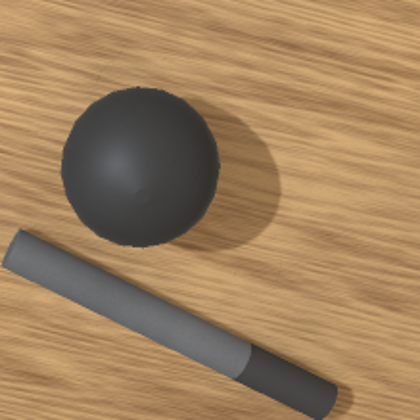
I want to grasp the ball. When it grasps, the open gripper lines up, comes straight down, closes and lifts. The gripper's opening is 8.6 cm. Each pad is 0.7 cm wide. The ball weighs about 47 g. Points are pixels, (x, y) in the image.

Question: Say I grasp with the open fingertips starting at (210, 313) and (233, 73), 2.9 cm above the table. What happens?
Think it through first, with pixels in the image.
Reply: Way in: clear.
The fingers overlap it by 0.8 cm from their tips.
They only catch its edge, so the first finger pushes it aside.
Answer: A finger catches its edge, and pushes it aside.
